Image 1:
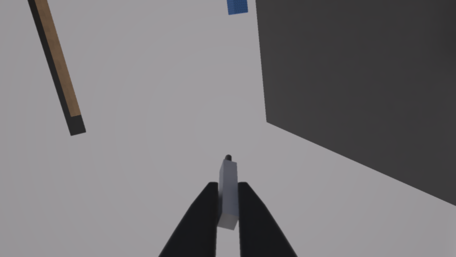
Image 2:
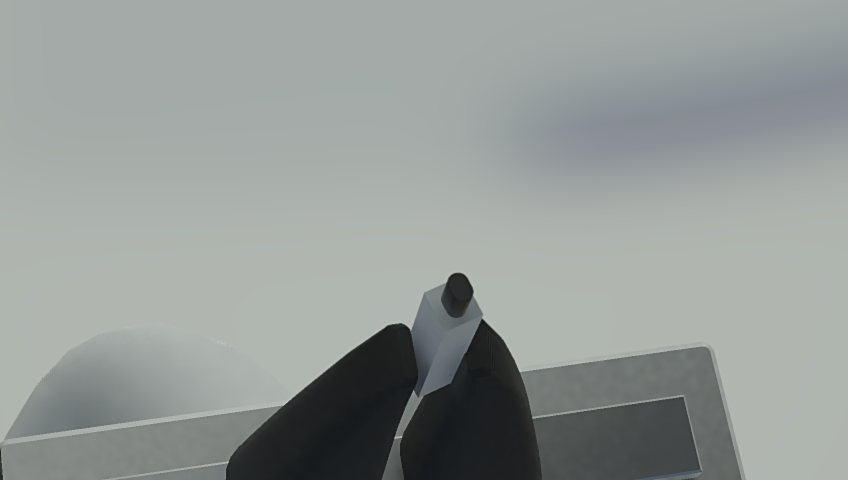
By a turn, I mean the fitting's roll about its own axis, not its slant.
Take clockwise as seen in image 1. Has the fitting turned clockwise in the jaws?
Yes
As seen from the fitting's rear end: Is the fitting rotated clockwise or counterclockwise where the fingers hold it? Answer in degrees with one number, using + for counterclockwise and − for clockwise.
-17
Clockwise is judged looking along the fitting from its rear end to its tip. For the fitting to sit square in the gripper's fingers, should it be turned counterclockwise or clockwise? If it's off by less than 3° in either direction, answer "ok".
Counterclockwise
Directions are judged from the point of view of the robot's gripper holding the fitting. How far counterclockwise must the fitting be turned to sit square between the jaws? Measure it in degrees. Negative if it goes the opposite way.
17
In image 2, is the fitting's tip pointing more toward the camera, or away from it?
Toward
